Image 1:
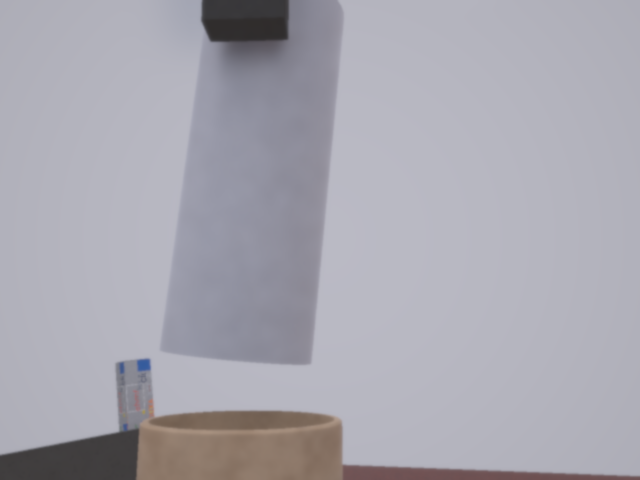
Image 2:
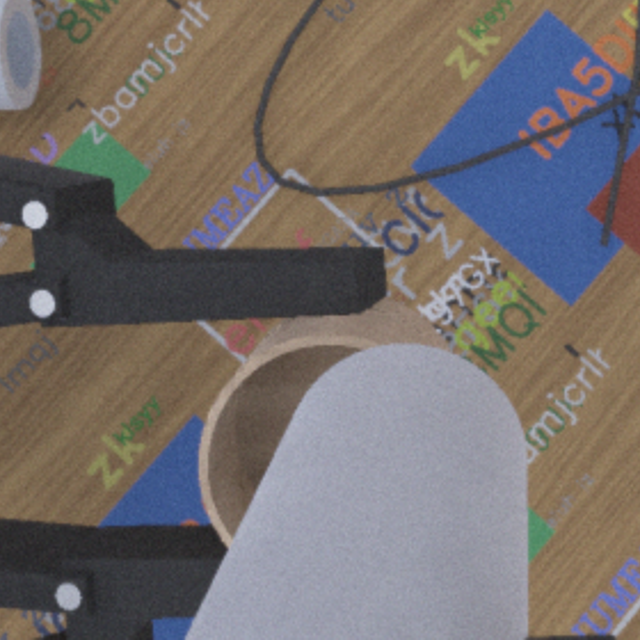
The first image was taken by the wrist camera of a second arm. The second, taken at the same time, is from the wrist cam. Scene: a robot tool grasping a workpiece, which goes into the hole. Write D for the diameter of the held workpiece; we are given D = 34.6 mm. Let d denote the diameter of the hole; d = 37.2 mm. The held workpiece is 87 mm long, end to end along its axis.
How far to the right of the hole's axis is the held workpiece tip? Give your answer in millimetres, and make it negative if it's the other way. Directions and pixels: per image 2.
10.6
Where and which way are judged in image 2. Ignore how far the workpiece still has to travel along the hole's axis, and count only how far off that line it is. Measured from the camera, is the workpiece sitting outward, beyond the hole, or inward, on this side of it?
Inward
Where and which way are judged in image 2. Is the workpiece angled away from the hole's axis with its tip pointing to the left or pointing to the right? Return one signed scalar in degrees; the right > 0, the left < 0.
0
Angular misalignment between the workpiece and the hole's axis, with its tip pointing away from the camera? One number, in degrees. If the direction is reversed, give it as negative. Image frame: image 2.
-6
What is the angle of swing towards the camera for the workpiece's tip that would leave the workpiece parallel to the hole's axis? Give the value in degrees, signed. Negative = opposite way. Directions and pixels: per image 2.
-6
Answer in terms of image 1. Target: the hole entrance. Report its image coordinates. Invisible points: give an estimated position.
[243, 419]
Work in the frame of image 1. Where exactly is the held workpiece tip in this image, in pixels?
[236, 356]
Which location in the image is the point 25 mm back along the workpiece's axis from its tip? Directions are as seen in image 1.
[249, 249]
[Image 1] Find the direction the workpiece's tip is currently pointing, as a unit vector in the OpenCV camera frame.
[-0.09, 0.98, -0.16]
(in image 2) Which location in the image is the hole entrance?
[329, 466]
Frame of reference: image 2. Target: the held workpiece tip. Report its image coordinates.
[406, 461]
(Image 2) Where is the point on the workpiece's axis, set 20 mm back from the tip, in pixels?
[392, 523]
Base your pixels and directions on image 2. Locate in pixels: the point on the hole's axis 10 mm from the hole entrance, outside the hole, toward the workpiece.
[321, 487]
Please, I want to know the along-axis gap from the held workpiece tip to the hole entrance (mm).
12.5 mm
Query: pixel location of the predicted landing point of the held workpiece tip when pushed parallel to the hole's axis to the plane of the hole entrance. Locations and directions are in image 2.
[411, 436]
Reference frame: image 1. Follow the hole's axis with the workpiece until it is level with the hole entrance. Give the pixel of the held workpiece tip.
[234, 413]
